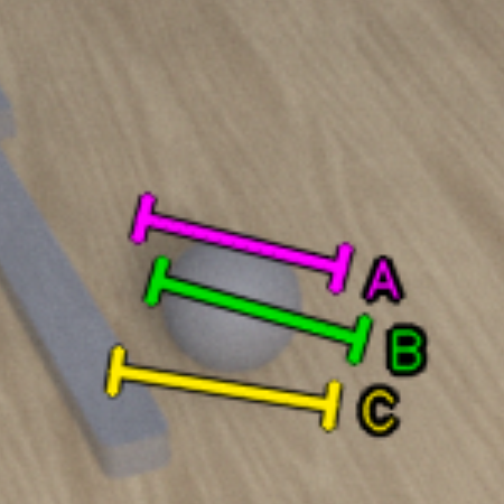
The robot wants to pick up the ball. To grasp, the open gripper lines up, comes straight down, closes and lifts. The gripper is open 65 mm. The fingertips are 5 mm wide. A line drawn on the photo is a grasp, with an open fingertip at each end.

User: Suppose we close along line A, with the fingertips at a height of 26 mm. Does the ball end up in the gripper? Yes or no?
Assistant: No
